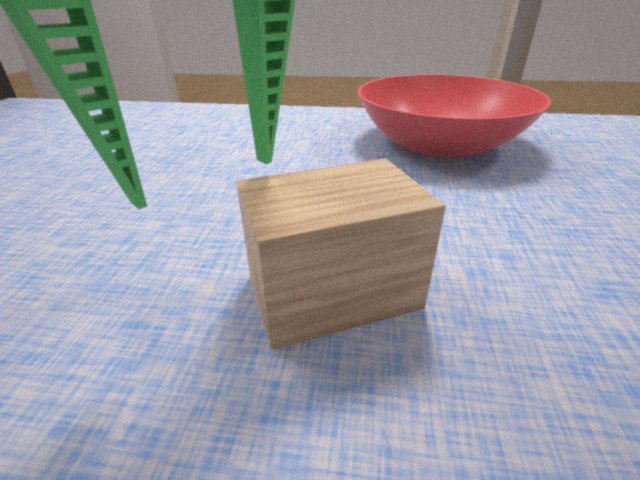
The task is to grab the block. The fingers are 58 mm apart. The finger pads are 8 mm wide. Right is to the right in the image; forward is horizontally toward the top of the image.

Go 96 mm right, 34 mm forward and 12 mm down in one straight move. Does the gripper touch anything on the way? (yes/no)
yes
